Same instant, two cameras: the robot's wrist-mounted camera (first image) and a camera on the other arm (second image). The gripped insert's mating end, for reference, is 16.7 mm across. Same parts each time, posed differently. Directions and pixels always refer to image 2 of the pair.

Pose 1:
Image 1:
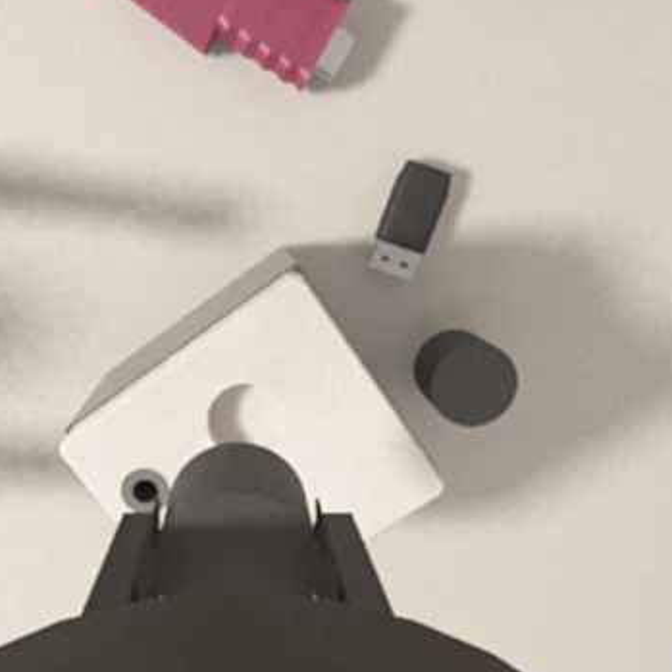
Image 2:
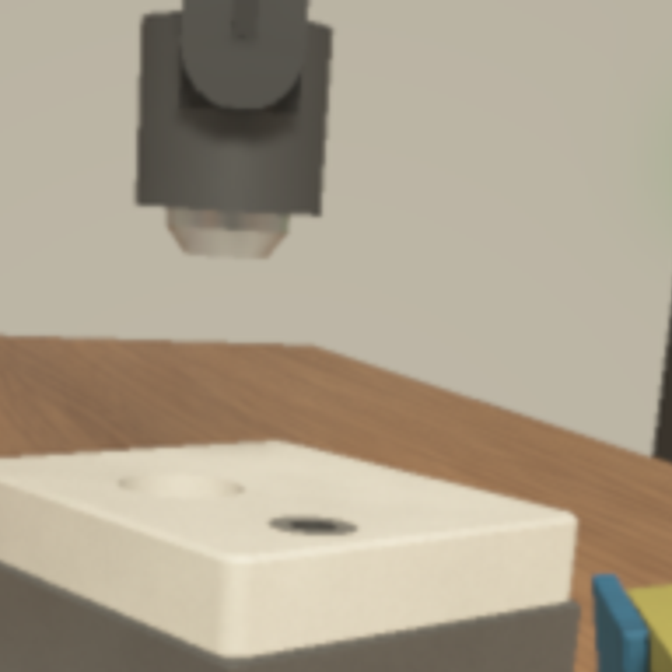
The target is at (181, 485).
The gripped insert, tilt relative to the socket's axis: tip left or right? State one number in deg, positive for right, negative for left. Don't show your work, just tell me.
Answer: 0

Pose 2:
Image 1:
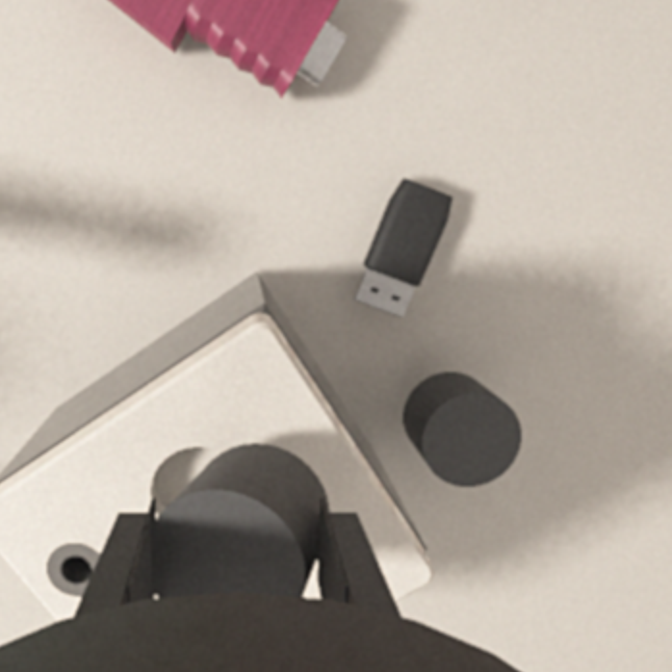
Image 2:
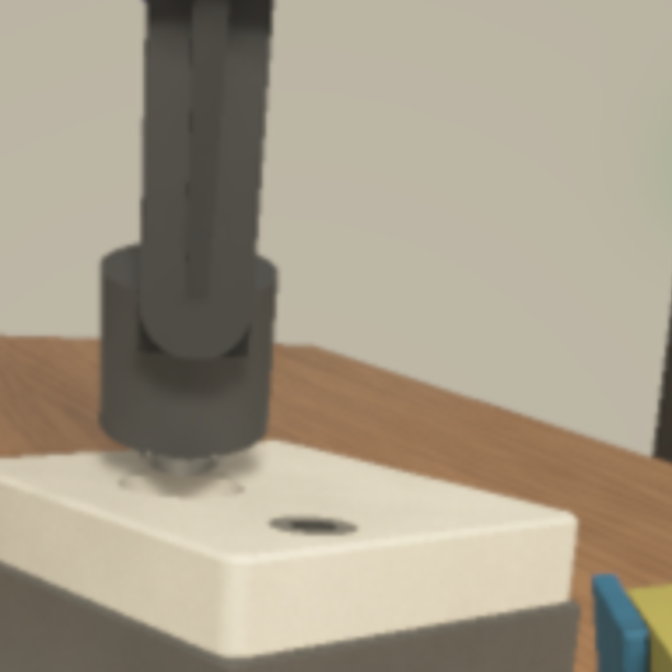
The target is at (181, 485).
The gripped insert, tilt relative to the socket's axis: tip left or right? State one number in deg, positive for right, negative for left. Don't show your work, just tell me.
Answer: 0

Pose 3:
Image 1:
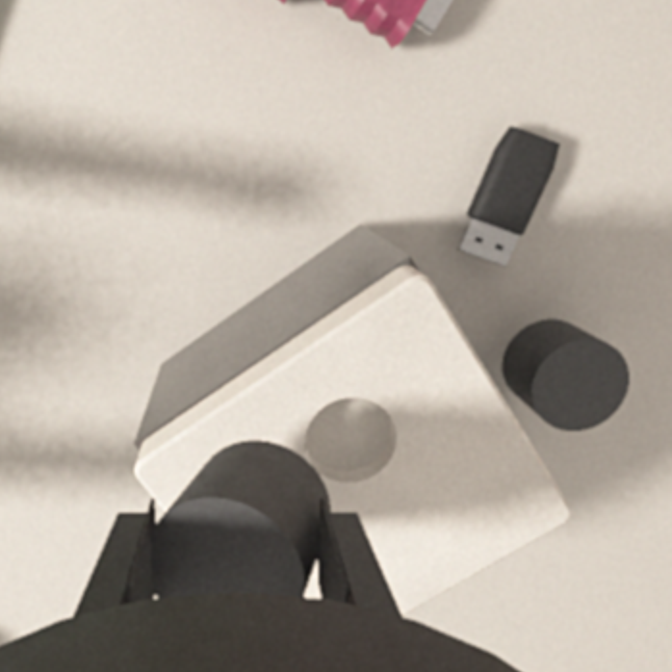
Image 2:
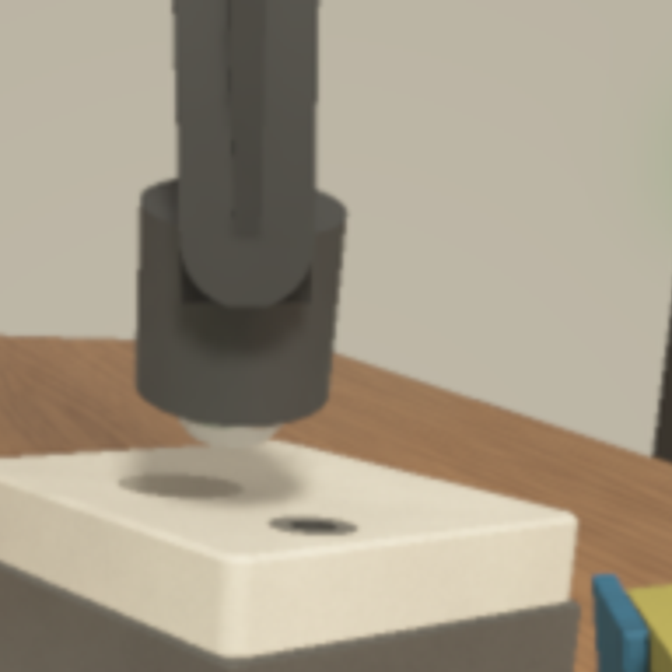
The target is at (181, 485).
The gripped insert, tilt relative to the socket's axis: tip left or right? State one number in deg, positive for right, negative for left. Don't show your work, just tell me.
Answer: 0

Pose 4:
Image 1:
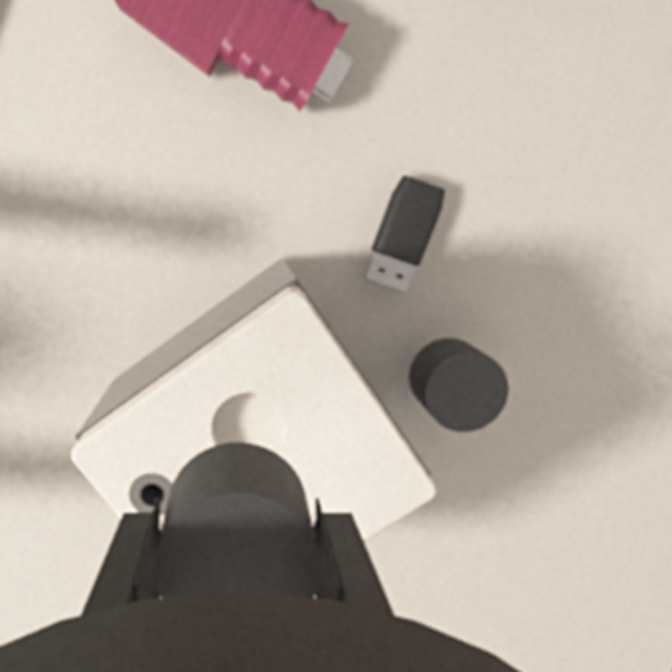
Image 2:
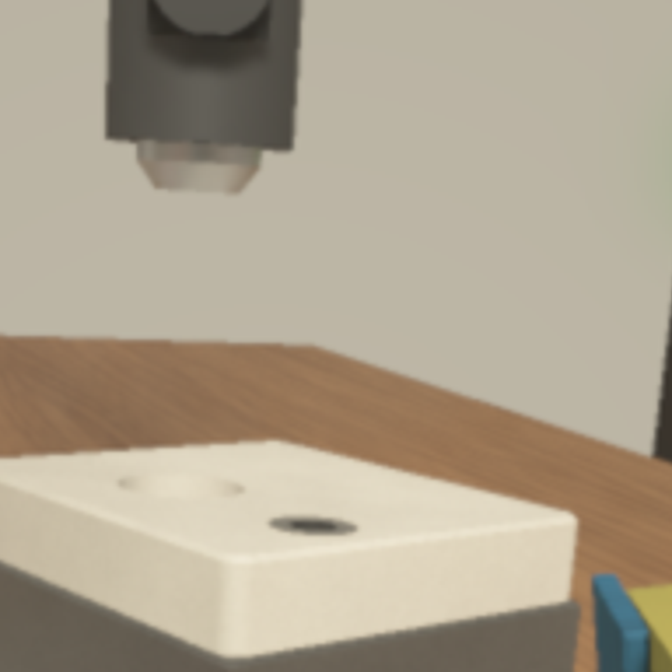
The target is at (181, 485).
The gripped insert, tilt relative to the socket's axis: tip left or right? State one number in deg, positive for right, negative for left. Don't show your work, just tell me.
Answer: 0
